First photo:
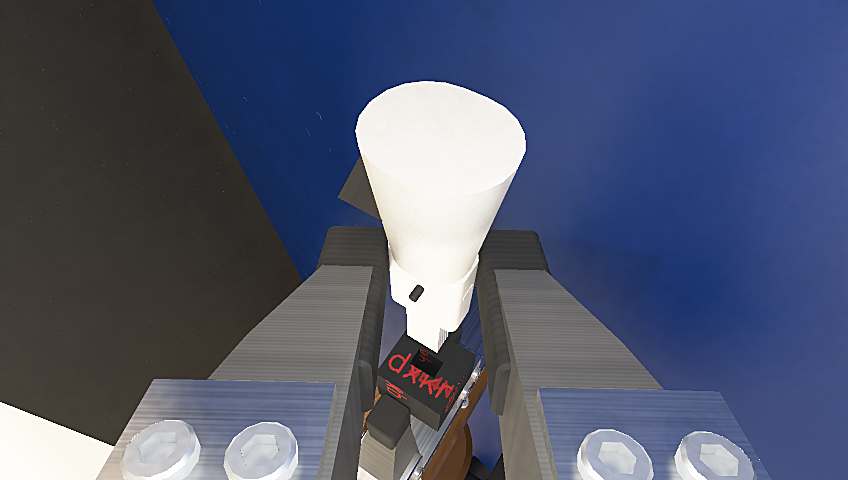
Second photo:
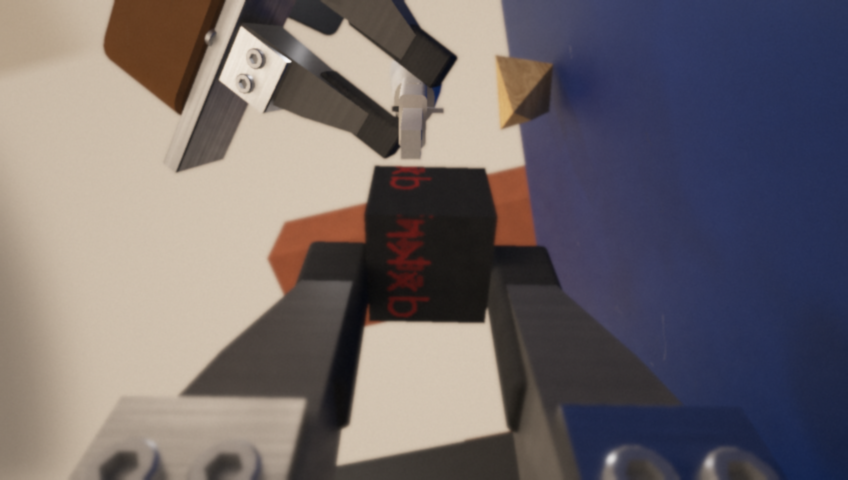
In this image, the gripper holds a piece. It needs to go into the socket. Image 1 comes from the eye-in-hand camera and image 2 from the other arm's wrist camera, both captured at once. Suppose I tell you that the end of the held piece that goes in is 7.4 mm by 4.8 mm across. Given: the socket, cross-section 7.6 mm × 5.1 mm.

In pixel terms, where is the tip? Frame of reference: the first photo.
(428, 335)
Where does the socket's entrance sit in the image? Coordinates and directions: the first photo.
(426, 363)
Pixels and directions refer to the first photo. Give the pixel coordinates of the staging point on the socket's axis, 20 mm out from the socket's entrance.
(428, 331)
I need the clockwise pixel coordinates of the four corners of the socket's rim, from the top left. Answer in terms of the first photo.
(419, 348), (443, 362), (433, 378), (409, 363)
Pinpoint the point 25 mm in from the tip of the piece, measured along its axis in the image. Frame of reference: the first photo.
(431, 274)
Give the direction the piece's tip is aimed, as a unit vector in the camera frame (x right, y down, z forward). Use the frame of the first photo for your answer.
[-0.02, 0.57, 0.82]
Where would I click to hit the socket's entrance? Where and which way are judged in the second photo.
(429, 217)
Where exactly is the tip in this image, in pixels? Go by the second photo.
(410, 145)
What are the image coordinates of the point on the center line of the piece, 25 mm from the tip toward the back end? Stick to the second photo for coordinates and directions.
(413, 110)
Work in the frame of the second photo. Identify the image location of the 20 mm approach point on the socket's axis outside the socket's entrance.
(428, 171)
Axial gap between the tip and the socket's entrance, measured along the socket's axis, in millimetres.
28.9 mm
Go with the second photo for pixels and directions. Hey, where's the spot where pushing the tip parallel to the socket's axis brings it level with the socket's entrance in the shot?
(406, 206)
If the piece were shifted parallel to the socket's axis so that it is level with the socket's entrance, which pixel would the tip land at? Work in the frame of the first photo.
(425, 380)
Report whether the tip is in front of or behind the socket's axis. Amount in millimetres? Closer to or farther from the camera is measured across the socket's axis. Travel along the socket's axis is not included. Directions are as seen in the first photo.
4.7 mm in front
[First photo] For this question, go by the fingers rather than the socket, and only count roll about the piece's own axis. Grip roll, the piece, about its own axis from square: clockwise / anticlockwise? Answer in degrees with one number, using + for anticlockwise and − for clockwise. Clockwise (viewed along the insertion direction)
-31
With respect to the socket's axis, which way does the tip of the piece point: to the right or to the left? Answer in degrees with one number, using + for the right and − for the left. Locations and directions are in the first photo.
0
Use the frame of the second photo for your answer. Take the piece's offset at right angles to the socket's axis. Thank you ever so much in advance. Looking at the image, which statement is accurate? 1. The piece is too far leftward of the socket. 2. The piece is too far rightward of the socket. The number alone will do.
1
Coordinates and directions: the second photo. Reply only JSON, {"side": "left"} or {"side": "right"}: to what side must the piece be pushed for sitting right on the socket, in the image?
{"side": "right"}
